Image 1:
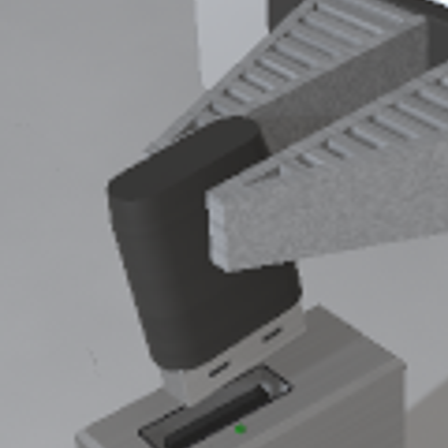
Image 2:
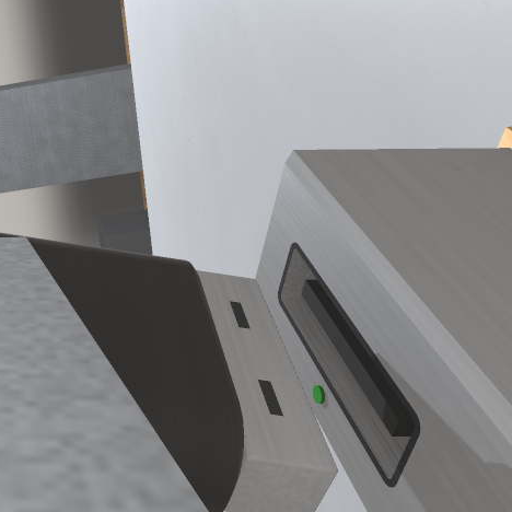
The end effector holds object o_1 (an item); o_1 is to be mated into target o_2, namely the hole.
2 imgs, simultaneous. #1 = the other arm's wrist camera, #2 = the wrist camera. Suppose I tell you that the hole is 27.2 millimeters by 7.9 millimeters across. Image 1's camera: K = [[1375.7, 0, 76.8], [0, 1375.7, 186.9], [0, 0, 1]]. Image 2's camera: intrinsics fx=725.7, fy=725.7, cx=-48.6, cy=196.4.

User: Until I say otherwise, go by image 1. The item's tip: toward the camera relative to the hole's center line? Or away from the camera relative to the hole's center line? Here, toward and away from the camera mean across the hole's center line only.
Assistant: away

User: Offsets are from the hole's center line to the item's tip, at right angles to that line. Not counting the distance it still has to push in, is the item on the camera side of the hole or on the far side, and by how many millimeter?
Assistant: On the far side, 3 mm.

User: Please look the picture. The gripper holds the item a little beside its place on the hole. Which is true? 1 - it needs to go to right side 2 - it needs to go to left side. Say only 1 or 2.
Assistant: 2

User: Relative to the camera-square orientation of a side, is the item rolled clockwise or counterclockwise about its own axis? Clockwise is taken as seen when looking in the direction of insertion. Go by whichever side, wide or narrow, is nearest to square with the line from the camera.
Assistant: counterclockwise

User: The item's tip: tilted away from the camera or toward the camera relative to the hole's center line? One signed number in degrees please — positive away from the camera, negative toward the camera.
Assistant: -2

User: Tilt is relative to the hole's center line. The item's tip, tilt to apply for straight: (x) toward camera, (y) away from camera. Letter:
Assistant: y
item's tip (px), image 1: (237, 360)
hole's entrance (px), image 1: (216, 409)
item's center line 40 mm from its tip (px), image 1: (186, 166)
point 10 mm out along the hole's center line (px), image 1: (212, 366)
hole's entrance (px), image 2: (336, 349)
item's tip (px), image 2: (279, 386)
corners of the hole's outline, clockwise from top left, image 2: (294, 246), (417, 424), (390, 482), (279, 297)
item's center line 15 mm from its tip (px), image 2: (131, 363)
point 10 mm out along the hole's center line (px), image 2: (242, 350)
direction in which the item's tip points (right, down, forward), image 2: [0.99, 0.15, -0.03]
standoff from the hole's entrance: 8 mm
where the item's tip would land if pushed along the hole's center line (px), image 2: (360, 385)
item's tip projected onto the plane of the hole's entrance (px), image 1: (239, 396)
